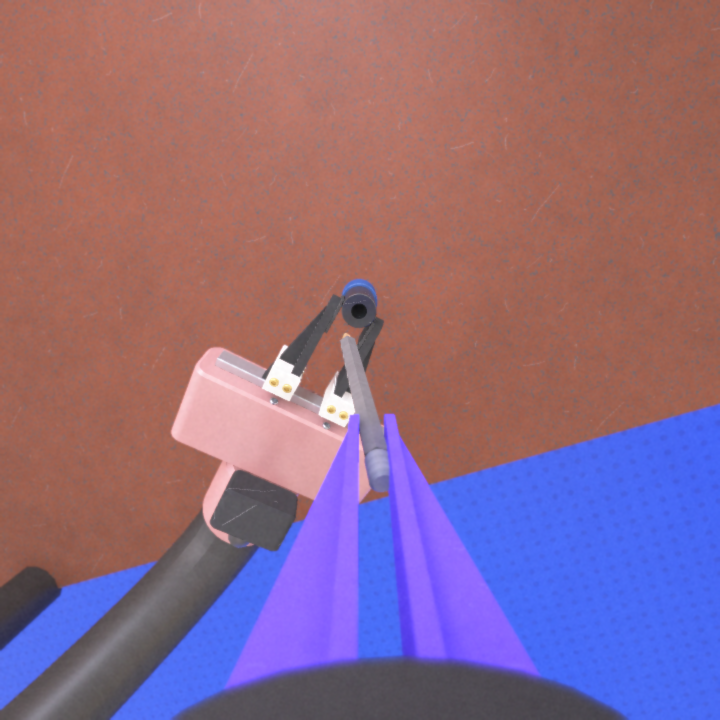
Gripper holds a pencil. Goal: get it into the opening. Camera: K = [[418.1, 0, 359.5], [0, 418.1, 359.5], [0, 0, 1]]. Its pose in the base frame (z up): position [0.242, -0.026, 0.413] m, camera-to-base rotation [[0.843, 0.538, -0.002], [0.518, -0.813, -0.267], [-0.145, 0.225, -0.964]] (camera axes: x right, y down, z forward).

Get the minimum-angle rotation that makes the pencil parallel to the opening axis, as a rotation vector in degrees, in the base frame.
[-2, -10, 0]

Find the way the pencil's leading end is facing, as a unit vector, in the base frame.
[-0.34, 0.04, -0.94]

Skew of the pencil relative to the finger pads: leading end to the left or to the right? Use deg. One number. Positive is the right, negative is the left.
-7

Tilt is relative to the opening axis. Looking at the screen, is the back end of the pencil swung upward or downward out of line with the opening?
downward

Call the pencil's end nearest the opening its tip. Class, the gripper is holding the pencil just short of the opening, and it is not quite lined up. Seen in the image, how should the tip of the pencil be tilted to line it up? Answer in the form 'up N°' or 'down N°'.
down 7°

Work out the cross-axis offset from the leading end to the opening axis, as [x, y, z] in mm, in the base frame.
[1.7, 10.0, -0.3]

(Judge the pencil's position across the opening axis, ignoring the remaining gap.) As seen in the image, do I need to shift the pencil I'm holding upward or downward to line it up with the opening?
upward

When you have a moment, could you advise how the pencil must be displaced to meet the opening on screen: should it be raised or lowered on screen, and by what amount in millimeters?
Raised, 8 mm

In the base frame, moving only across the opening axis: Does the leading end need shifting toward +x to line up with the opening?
yes

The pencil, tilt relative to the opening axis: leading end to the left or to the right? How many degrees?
left, 7°

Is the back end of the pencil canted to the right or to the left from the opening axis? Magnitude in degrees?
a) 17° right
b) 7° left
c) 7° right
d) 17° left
c

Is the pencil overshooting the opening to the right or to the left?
left

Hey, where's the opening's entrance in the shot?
x=359, y=311

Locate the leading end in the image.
x=345, y=332

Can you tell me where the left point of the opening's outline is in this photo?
x=351, y=311

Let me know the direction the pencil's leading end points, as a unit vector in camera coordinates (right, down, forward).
[-0.13, -0.43, 0.89]

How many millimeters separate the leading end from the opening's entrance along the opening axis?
Can't tell exactly from nearly end-on: roughly 7 to 29 mm. A look from the side would help.

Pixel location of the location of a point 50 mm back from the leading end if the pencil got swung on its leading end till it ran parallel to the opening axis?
x=340, y=367

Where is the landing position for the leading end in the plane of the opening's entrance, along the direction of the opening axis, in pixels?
x=346, y=326
